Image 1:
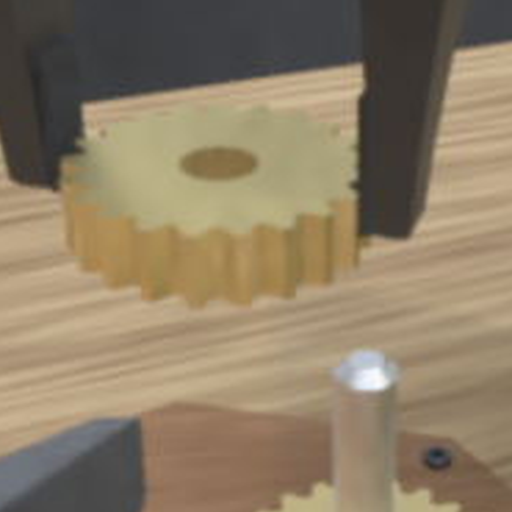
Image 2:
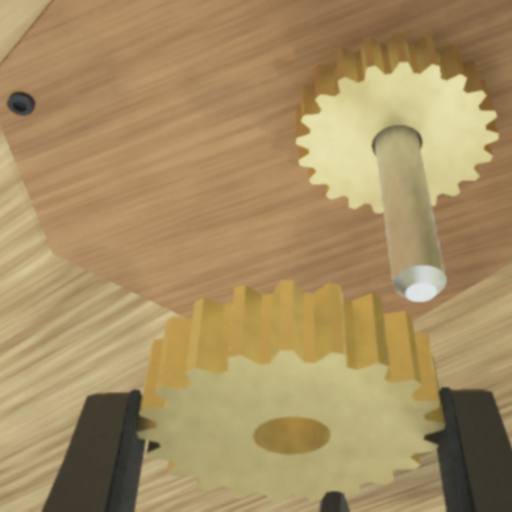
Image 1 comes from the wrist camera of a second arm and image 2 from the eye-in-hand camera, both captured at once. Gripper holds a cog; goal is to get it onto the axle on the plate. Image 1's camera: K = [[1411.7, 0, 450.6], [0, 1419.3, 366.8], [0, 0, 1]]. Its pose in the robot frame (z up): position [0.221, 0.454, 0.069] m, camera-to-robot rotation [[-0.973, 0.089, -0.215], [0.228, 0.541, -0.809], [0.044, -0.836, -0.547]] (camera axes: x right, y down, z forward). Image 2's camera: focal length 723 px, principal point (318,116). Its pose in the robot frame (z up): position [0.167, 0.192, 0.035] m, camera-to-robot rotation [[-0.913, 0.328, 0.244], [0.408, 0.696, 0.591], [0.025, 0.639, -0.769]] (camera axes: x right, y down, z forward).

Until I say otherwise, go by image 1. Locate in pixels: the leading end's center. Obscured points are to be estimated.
(222,231)
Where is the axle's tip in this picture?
(366,359)
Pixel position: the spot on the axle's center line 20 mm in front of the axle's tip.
(367,232)
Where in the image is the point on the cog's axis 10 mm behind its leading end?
(218,164)
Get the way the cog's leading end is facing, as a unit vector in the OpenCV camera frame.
[-0.04, 0.84, 0.55]
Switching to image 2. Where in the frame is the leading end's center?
(292,368)
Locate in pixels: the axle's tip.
(421,292)
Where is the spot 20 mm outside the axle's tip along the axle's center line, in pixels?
(439,405)
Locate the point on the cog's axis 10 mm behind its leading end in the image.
(291,434)
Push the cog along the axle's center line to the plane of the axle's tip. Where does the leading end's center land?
(292,282)
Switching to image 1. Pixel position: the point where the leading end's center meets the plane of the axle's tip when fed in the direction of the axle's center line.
(226,327)
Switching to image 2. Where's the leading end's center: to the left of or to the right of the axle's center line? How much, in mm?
left, 21.0 mm
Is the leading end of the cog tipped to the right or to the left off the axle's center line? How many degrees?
0°
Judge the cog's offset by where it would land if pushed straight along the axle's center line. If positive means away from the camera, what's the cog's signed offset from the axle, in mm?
-5.1 mm
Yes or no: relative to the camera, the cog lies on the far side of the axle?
No
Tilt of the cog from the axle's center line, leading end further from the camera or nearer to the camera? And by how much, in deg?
0°
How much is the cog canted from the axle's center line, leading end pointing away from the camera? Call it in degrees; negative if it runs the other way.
0
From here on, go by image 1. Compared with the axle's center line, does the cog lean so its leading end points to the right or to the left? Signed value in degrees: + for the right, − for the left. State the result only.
0
